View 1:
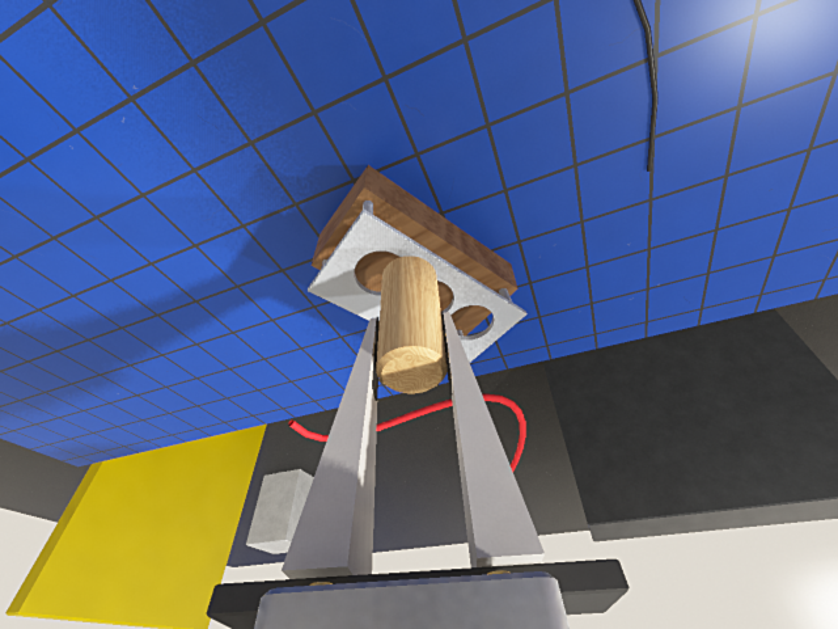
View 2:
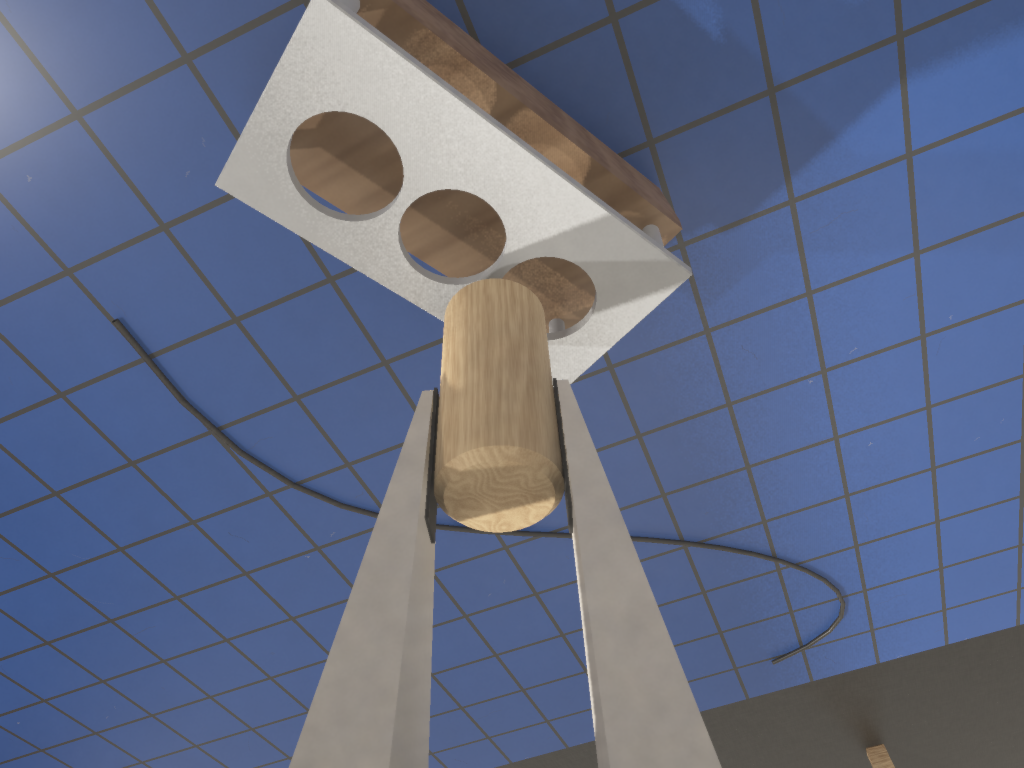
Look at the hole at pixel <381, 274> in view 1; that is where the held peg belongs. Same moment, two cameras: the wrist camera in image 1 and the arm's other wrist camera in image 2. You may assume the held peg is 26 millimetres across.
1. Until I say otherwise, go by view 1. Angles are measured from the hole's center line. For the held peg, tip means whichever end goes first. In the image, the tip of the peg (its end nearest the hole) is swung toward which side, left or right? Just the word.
right
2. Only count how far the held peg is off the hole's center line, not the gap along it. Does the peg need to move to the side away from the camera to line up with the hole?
Yes
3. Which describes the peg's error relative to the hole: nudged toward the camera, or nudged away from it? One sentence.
It's nudged toward the camera.
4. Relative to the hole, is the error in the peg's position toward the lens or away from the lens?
Toward the lens
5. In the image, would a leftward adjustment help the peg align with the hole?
Yes
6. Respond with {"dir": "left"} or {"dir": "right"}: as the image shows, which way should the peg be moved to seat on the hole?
{"dir": "left"}
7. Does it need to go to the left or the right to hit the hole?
left
